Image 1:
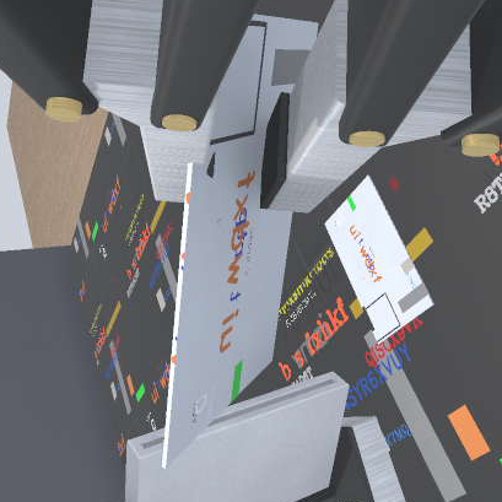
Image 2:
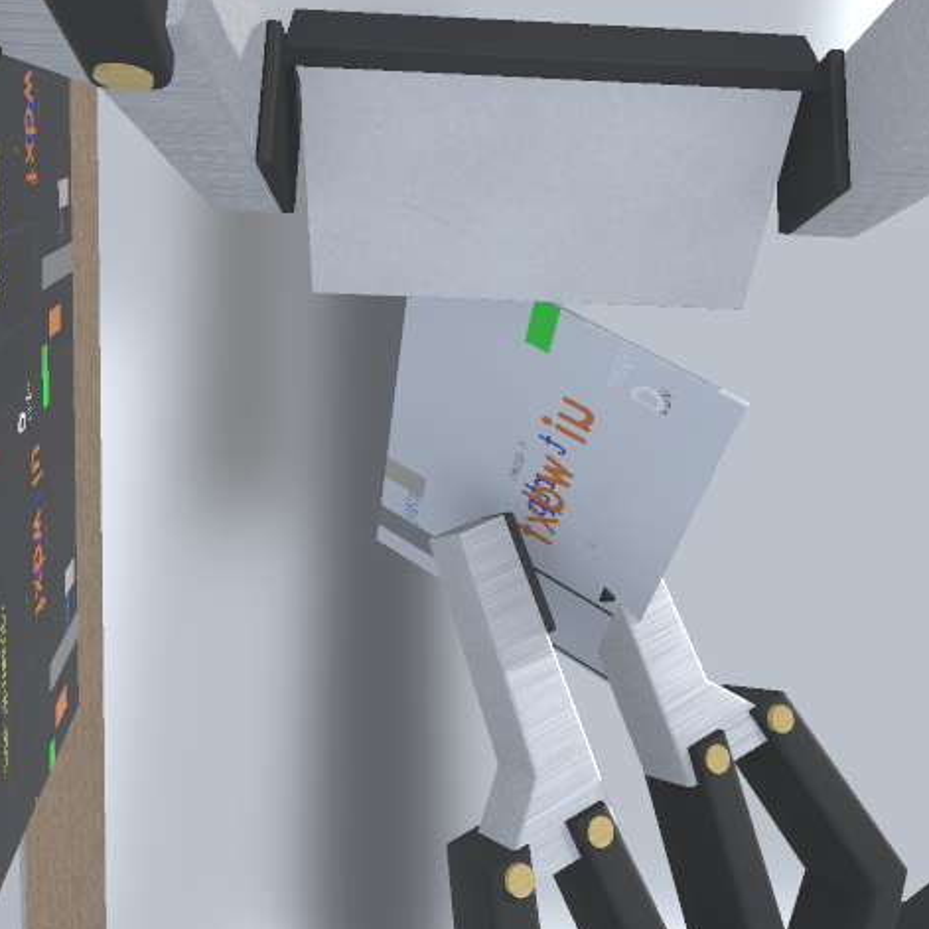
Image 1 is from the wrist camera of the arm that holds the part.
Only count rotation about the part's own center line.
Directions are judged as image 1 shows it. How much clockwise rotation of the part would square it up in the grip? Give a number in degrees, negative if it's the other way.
-30
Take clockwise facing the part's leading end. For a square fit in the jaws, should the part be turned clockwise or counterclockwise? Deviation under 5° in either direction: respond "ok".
Clockwise
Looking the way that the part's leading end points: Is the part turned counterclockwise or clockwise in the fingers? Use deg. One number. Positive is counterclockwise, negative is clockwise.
-30
